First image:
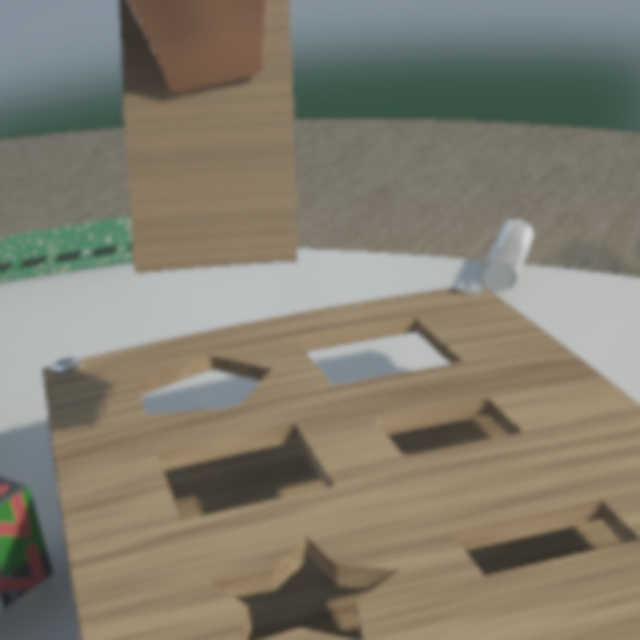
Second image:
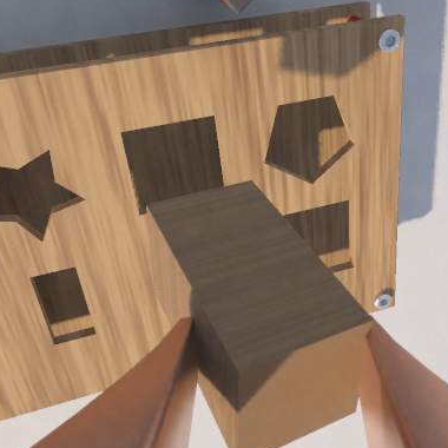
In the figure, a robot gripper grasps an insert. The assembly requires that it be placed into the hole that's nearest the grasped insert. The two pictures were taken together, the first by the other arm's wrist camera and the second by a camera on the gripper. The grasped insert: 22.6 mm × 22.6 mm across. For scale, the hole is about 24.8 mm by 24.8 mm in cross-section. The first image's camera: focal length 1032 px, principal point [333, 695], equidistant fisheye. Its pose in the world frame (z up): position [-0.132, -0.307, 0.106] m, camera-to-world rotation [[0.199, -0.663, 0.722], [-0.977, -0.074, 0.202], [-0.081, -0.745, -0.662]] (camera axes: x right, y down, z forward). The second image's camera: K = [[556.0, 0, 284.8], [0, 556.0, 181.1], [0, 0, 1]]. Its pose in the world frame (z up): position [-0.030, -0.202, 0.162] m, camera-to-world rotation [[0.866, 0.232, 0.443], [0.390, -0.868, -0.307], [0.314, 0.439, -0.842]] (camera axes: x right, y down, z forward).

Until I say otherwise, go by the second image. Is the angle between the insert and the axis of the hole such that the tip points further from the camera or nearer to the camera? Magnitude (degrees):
8° nearer
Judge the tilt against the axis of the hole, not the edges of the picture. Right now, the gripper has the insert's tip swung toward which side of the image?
Left
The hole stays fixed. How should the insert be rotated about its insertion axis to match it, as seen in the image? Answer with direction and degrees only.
counterclockwise 5 degrees
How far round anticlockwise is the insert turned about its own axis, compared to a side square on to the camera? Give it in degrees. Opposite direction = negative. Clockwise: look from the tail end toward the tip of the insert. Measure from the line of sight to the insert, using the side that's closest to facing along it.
-24
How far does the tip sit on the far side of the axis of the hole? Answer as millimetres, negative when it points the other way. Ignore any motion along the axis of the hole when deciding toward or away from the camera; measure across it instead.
-0.2
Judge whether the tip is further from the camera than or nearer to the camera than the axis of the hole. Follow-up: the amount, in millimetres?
0.2 mm nearer
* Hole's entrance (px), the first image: [241, 468]
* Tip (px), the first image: [210, 259]
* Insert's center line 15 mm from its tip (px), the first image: [205, 160]
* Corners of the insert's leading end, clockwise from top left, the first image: [132, 258], [275, 247], [297, 262], [134, 274]
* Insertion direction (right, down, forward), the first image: [0.08, 0.75, 0.66]
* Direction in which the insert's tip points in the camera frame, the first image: [0.02, 0.86, 0.51]
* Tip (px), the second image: [202, 236]
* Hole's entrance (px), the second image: [177, 166]
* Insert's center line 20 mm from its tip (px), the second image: [241, 296]
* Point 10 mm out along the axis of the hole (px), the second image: [183, 182]
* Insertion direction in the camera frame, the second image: [-0.31, -0.44, 0.84]
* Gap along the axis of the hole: 36.3 mm
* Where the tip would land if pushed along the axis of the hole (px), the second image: [177, 165]
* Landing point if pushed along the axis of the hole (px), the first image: [240, 468]
